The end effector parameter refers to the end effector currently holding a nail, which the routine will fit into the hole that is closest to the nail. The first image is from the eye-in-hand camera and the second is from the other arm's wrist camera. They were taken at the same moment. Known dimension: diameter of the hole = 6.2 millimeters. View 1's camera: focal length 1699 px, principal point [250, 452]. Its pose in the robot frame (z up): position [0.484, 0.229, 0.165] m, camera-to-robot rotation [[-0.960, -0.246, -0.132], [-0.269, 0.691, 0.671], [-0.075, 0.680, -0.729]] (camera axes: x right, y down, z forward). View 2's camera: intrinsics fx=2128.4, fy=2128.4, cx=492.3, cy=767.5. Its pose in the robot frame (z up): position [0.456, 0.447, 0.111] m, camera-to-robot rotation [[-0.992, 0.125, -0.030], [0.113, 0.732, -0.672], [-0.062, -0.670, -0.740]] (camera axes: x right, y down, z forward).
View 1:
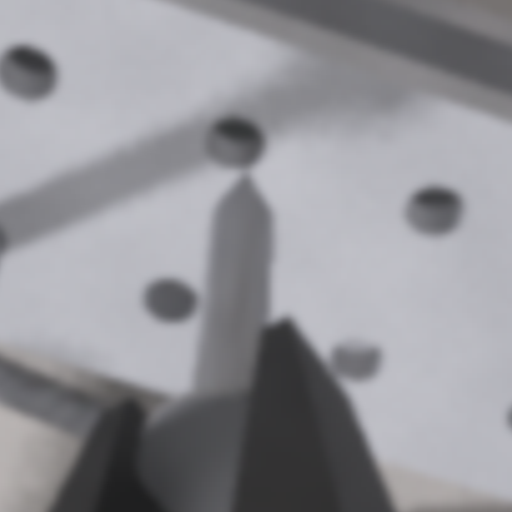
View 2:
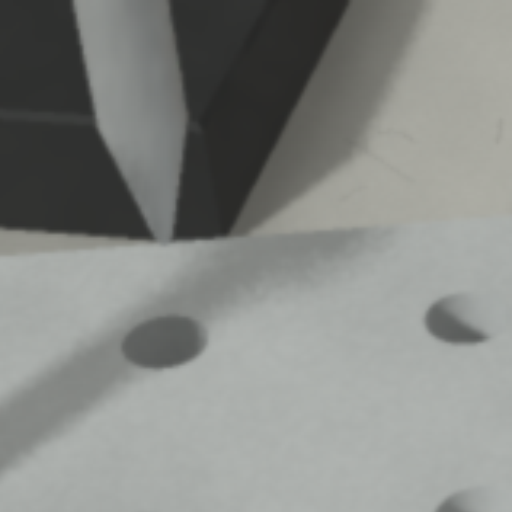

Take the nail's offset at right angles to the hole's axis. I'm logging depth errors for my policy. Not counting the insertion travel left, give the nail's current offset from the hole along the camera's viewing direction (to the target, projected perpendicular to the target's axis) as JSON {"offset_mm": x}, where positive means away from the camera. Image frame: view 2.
{"offset_mm": 1}
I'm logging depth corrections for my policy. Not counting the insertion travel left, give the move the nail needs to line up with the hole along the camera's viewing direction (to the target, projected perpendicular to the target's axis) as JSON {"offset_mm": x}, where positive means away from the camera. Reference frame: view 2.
{"offset_mm": -1}
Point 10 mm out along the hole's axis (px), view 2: [139, 220]
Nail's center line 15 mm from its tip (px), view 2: [126, 28]
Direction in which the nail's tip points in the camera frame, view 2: [0.06, 0.75, 0.66]
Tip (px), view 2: [164, 242]
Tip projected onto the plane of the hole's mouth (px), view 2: [182, 328]
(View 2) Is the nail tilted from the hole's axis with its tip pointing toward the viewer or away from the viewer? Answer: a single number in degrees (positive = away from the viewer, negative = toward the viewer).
-6
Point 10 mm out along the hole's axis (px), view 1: [226, 201]
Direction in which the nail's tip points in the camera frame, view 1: [0.03, -0.60, 0.80]
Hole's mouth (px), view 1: [235, 144]
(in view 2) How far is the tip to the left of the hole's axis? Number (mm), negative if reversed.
-1
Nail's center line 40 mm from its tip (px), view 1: [227, 418]
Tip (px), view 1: [245, 176]
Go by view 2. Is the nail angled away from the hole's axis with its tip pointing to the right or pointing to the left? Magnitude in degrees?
Left, 1°
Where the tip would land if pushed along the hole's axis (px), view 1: [251, 136]
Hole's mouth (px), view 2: [165, 342]
